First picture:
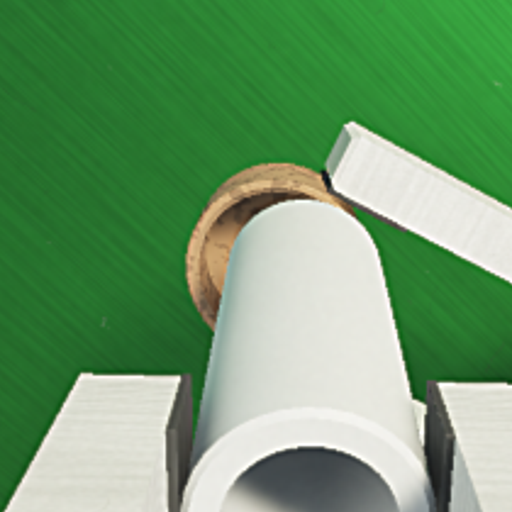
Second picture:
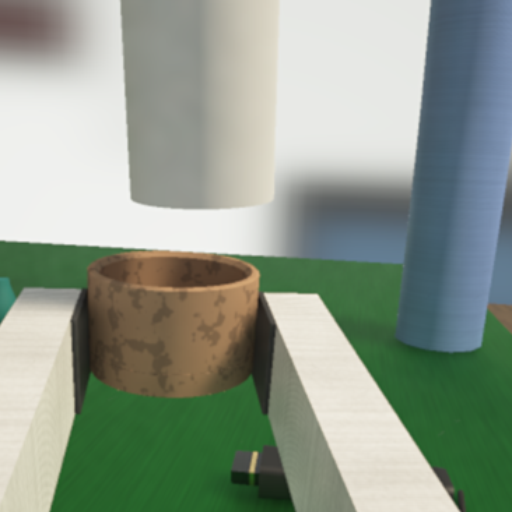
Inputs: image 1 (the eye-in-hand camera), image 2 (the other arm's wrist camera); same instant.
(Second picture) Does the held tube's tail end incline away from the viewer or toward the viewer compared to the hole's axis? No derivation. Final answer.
Toward

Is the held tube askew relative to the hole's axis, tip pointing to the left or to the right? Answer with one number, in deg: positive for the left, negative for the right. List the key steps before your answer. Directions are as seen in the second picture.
Tip at (202, 197)
30 mm back along its center line: (200, 45)
If it were straight, that would be at (207, 46)
The difference has a component of 6.8 px to the left
At about 4.98 px/mm, that's 6.8 / 4.98 = 1.4 mm
Its tail end leans asin(1.4 / 30) = 3° that way, so its tip points to the right
Final answer: -3

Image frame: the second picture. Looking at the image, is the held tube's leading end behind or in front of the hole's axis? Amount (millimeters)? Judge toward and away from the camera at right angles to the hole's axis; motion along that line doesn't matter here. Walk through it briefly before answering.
The second picture: tip at (202, 197), hole at (174, 267)
The first picture: tip at (304, 276), hole at (277, 272)
Let g be the gap along the axis, d the offset away from the second picture's camera, and s the offset to the right in the second picture
s ≈ 5.8 mm
In the second picture it looks 15.5 mm out along the axis: 0.97 g + 0.23 d = 15.5
In the first picture it looks 5.5 mm across the axis (right is positive): -0.93 d + 0.36 s = 5.5
Solving: g = 16.8 mm, d = -3.7 mm
Final answer: 3.7 mm in front

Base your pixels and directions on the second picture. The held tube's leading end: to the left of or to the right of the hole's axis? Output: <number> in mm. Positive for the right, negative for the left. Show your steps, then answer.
Tip at (202, 197), hole at (174, 267)
Gap along the axis ≈ 16.8 mm
Pushed straight in, it lands at (199, 272)
Its miss has a component of 25.3 px to the right
Scale that way ≈ 4.39 px/mm
Offset = 25.3 / 4.39 = 5.8 mm
Final answer: 5.8

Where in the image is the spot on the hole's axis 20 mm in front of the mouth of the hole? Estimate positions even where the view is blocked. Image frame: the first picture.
(274, 295)

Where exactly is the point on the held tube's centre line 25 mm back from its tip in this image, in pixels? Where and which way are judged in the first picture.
(305, 317)

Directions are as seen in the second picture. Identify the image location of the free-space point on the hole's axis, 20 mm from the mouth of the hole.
(176, 179)

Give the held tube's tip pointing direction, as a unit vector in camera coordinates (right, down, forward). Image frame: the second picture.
[0.00, 0.93, 0.37]

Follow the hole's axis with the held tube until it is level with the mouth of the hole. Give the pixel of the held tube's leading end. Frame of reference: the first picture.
(305, 257)

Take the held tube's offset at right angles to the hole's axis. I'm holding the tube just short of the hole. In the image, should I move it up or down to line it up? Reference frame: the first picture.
down

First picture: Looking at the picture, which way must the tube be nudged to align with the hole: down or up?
Down
